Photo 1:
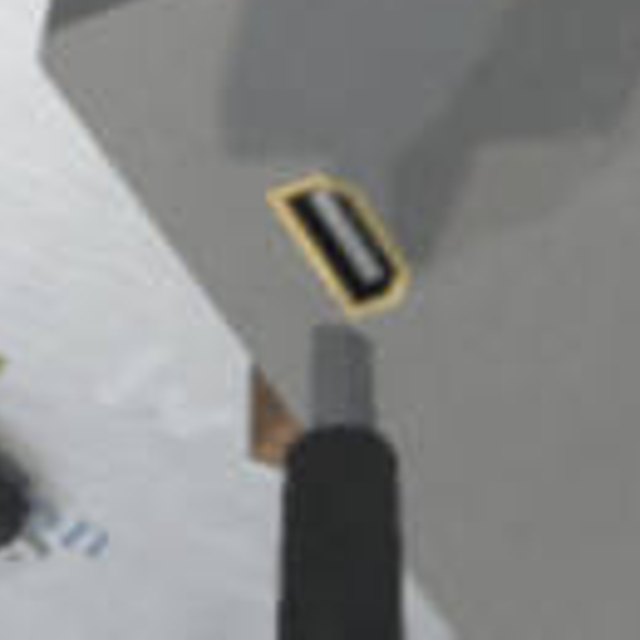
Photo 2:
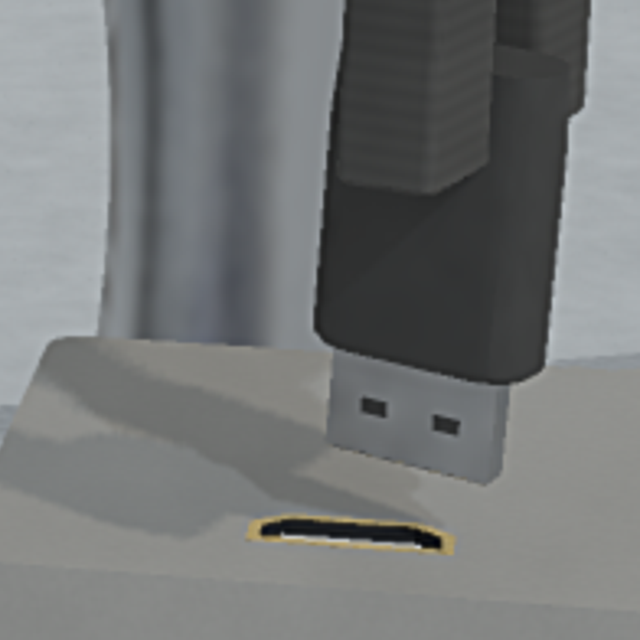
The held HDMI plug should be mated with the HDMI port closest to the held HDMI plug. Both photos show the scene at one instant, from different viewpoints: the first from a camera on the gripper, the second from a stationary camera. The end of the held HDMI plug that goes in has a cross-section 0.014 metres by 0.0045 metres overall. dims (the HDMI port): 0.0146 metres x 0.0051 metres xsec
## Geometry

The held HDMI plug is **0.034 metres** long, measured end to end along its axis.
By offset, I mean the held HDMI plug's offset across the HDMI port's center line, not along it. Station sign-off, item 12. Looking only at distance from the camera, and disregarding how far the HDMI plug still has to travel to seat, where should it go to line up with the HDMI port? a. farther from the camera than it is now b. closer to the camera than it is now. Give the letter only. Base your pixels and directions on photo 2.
a
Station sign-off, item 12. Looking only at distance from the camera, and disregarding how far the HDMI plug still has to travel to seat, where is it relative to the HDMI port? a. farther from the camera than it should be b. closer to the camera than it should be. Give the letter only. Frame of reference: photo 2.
b
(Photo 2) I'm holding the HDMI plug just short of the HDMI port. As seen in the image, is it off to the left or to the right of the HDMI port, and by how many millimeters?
To the right, 4.9 mm
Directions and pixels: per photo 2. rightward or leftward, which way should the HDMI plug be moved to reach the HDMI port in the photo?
leftward
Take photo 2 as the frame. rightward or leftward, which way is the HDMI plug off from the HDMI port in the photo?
rightward
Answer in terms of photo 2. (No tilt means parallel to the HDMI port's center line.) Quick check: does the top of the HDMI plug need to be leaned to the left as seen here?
Yes.
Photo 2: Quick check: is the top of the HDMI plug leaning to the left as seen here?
No.
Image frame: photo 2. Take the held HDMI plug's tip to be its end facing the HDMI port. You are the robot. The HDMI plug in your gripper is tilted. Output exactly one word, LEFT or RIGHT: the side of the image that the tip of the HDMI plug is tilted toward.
LEFT
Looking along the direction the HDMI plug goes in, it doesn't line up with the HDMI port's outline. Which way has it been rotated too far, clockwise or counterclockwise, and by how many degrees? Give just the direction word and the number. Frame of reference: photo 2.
clockwise 21.7
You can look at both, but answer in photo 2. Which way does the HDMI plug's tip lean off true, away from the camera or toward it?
Away
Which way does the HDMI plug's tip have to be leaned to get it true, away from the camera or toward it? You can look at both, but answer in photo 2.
Toward
